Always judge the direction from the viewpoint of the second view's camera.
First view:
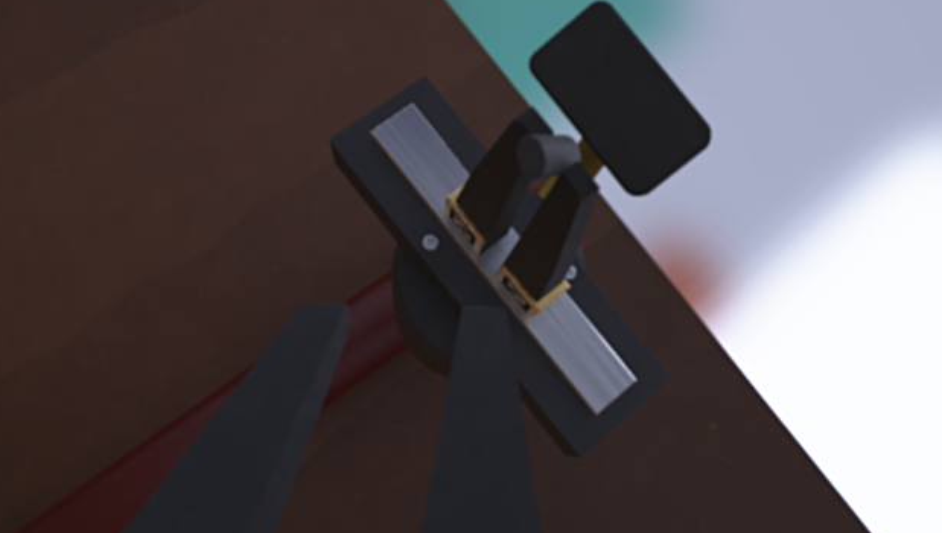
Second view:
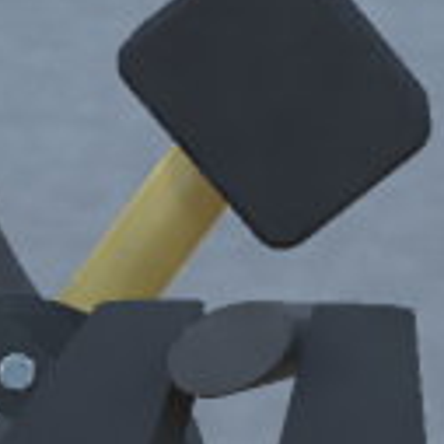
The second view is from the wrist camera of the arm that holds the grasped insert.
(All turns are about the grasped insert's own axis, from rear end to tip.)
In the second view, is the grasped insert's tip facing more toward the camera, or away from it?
Away
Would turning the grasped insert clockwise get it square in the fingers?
Yes
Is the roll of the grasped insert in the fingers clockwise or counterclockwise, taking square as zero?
Counterclockwise
